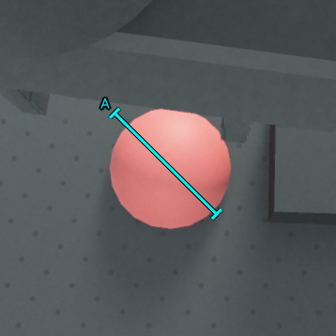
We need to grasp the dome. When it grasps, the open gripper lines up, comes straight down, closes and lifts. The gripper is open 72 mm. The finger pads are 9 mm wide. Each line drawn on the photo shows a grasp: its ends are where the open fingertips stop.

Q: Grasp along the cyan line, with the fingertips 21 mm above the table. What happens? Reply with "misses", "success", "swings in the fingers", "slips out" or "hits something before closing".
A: slips out
